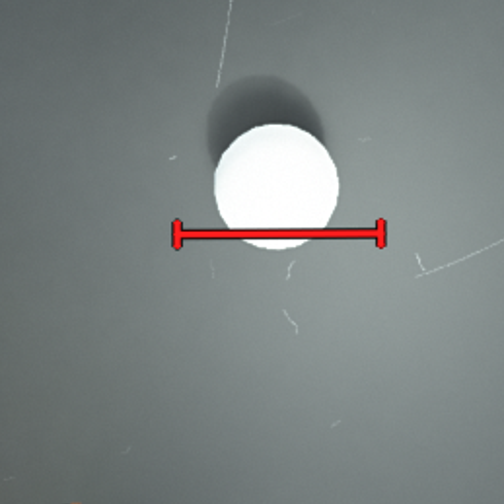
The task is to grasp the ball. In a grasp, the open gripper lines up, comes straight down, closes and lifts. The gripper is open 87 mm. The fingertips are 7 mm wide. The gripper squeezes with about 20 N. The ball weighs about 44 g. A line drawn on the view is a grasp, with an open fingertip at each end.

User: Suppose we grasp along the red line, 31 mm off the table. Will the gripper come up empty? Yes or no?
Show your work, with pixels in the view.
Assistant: Open fingertips: (177, 234) and (380, 233)
Way in: clear.
The fingers overlap it by 15 mm from their tips.
They meet a corner or a slope.
That's too steep for friction to hold.
Answer: Yes
